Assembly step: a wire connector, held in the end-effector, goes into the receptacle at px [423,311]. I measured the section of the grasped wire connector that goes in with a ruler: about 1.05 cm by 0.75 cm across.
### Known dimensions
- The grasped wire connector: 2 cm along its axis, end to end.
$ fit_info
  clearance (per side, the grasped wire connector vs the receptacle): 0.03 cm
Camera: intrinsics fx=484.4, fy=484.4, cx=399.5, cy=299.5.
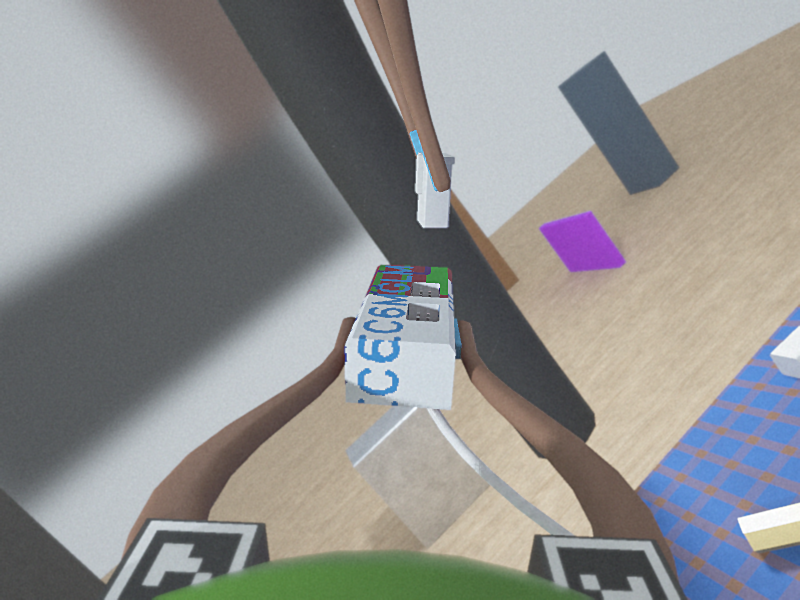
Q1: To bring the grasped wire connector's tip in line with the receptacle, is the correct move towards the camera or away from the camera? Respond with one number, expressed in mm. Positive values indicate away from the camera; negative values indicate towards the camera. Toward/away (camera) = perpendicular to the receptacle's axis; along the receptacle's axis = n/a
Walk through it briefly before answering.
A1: Tip at (432, 224), receptacle at (423, 311)
Gap along the axis ≈ 15.7 mm
Pushed straight in, it lands at (429, 274)
Its miss has a component of 37.2 px away from the camera
Scale that way ≈ 1.29 px/mm
Offset = 37.2 / 1.29 = 28.8 mm
So: -28.8
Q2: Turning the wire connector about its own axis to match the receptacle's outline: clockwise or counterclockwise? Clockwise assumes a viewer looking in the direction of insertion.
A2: Clockwise
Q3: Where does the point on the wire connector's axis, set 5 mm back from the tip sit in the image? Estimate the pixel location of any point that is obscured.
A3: (433, 207)
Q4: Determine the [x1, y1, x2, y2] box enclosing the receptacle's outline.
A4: [405, 302, 439, 322]
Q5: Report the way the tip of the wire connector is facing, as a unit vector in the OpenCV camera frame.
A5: [-0.03, 0.93, 0.37]
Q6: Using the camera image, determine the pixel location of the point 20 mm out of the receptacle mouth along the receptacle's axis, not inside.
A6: (427, 234)
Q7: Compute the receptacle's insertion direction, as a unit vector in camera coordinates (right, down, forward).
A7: [-0.03, 0.93, 0.38]
